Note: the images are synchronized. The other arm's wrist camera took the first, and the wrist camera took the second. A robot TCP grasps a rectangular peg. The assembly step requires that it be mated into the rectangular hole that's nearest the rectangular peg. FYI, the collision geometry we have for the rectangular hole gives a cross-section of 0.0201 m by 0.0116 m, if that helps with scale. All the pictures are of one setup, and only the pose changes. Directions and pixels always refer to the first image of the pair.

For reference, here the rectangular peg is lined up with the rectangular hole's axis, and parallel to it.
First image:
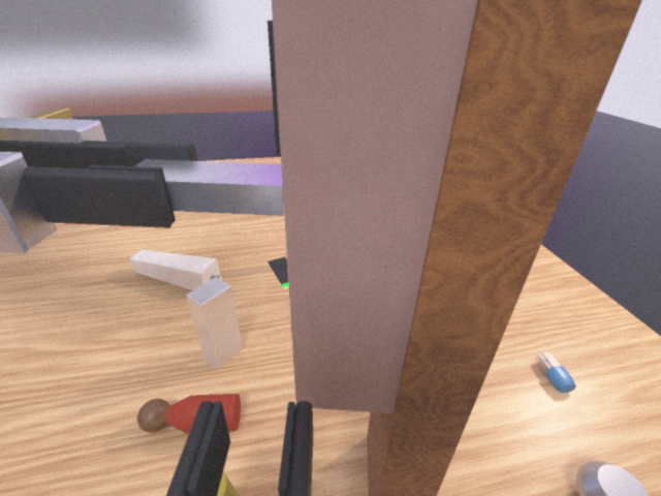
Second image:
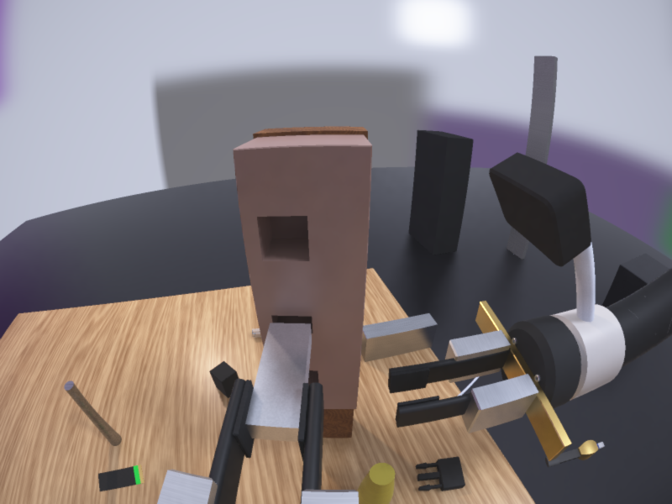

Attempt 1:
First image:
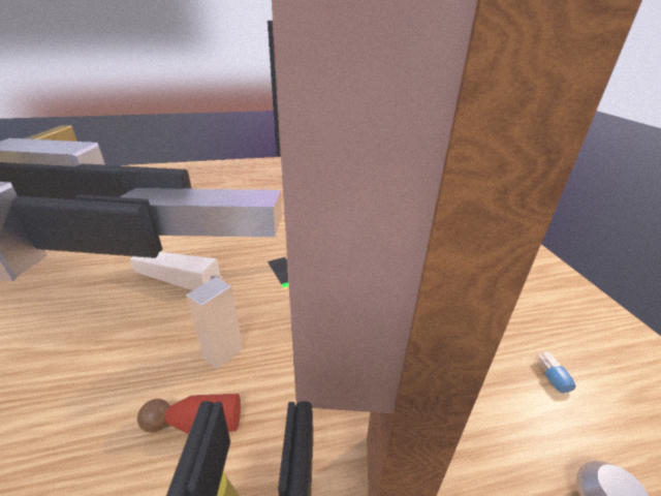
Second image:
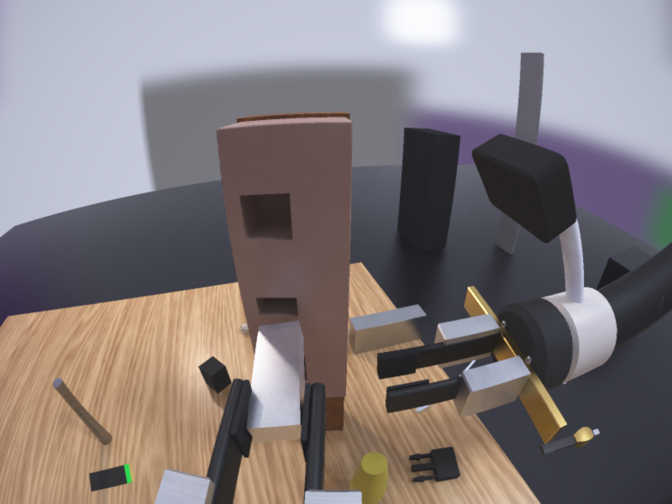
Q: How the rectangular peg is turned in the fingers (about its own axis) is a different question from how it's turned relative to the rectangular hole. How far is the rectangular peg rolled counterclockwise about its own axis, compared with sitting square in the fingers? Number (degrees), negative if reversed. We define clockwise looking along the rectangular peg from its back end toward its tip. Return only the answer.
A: +7.6

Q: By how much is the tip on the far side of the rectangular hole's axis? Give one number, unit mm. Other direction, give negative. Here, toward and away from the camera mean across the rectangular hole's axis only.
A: +1.8

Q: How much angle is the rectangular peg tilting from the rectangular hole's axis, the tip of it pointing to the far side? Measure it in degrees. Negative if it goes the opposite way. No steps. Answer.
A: +3.1

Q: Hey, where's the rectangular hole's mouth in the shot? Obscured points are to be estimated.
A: [301, 189]

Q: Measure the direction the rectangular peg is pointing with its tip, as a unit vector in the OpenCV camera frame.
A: [1.00, 0.01, 0.01]

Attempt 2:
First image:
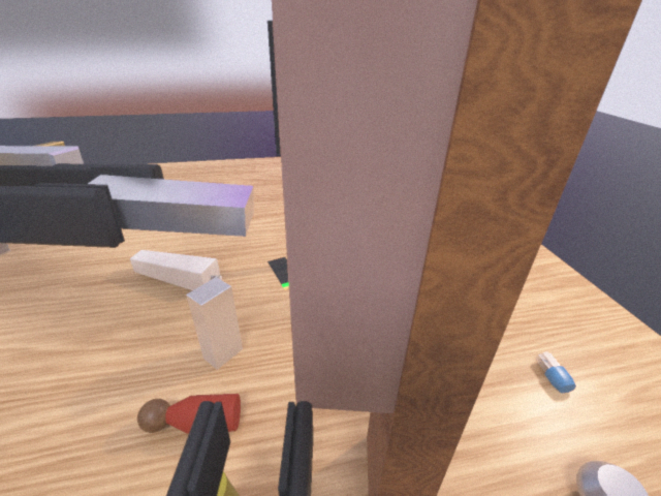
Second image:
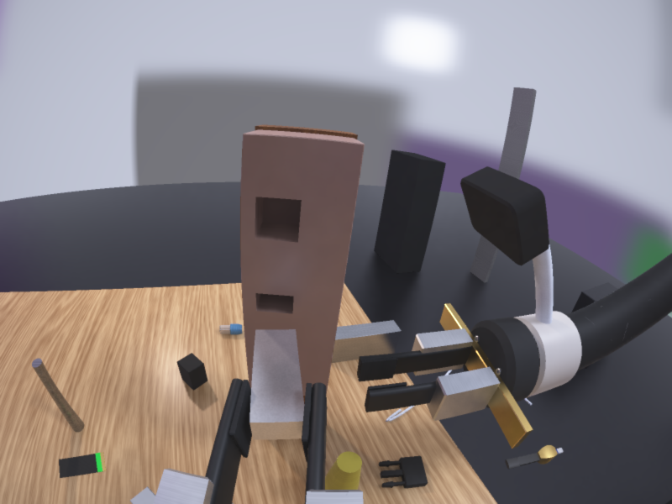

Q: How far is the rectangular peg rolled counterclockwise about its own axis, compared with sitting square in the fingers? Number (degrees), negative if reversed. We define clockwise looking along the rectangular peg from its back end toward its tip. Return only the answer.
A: -4.3

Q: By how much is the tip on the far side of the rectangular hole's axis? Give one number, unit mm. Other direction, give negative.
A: +1.1

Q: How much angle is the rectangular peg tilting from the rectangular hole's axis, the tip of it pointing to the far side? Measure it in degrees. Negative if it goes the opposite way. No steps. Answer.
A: +6.7

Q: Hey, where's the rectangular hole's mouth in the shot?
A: [301, 189]

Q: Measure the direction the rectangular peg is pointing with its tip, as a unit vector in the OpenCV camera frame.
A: [1.00, 0.06, 0.08]

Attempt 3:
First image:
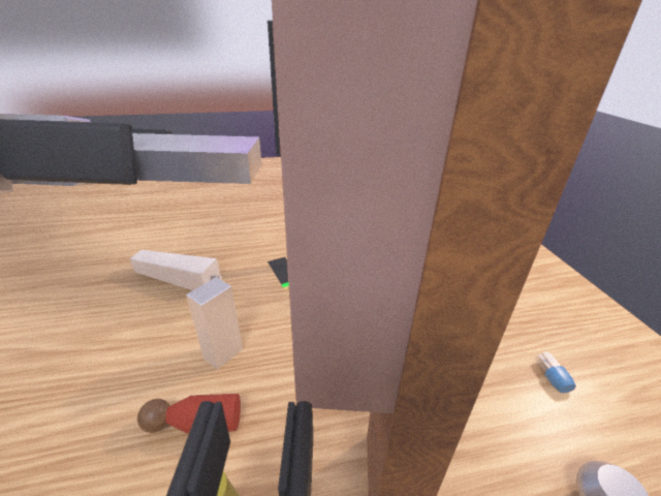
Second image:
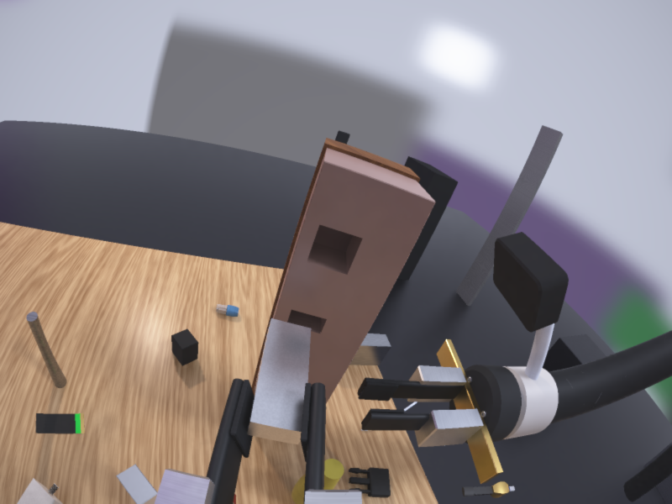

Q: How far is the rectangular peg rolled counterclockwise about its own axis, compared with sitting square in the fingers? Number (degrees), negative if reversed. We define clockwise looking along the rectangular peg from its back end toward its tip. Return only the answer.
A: -18.9

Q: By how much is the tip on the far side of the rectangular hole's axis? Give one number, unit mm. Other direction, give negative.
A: +6.1

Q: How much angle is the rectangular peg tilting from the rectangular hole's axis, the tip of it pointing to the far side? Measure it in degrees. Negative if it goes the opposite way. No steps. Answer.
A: +1.3

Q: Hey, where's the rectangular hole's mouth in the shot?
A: [301, 189]

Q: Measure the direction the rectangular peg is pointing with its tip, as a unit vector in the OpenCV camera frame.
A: [1.00, 0.03, -0.02]

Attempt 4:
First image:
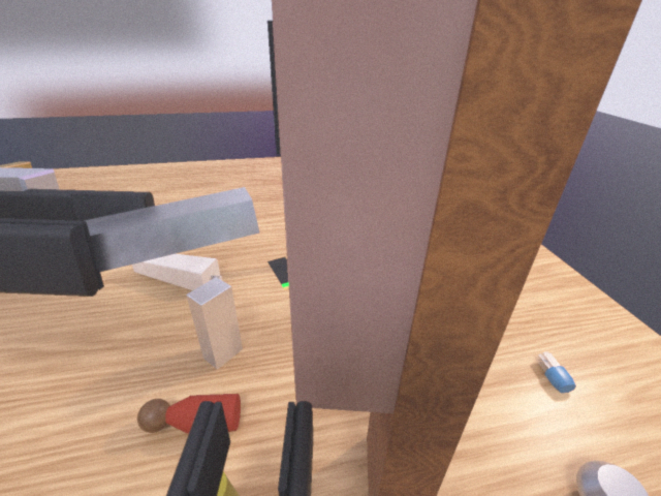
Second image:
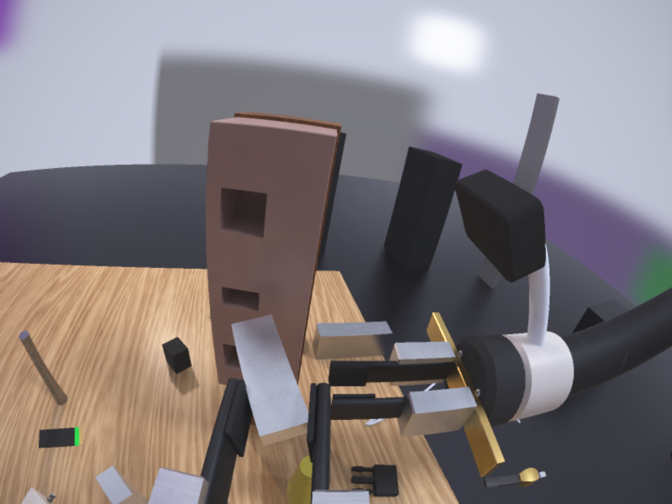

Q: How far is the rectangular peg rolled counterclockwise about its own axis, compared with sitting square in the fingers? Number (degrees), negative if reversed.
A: -2.0

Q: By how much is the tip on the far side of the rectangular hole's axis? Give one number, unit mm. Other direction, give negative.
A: -8.3

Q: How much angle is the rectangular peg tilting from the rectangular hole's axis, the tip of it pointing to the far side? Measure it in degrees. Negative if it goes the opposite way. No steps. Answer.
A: +19.8

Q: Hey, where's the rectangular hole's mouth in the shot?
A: [301, 189]

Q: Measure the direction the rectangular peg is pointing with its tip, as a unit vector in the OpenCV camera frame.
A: [0.93, -0.25, 0.25]
